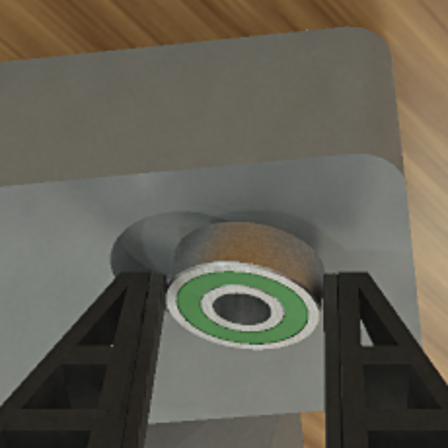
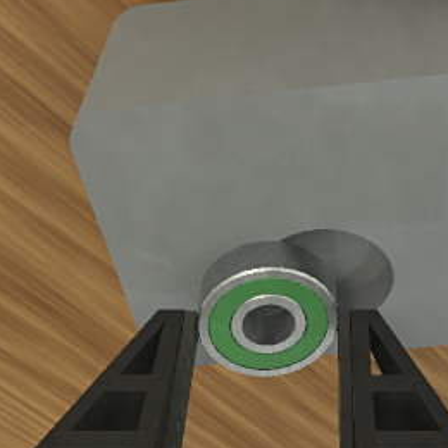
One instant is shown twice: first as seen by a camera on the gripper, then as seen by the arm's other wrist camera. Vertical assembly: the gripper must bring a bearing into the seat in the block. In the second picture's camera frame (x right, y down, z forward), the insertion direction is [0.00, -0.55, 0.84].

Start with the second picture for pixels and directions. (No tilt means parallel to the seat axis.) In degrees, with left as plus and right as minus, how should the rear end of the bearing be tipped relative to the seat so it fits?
+5.2°

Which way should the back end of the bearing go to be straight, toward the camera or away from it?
Away from the camera, by 7.7°.

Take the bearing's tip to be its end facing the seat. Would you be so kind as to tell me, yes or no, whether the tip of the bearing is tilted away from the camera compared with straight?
Yes

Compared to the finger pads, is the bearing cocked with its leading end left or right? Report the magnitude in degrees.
left, 5.6 deg

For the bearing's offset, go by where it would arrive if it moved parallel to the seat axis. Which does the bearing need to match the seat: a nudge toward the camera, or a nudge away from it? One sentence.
It needs a nudge toward the camera.

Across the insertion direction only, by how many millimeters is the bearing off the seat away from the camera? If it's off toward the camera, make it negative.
+2.1 mm

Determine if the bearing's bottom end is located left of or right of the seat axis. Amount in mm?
left, 8.9 mm

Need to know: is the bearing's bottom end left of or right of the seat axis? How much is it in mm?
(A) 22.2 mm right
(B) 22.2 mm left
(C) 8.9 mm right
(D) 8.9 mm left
D
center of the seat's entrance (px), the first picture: [186, 265]
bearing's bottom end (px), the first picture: [249, 267]
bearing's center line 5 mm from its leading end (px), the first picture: [243, 300]
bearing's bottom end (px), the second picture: [267, 295]
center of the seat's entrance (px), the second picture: [324, 279]
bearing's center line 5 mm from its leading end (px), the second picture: [268, 318]
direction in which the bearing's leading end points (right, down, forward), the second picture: [-0.10, -0.43, 0.90]
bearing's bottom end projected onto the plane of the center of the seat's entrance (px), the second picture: [267, 286]
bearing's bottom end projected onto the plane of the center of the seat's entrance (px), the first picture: [249, 257]

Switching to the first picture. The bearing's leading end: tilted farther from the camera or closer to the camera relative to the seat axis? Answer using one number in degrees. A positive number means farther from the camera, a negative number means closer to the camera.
-8.1

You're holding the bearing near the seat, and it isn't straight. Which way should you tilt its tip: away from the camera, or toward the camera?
away

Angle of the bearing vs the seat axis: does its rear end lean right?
no

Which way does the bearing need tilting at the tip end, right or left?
Left
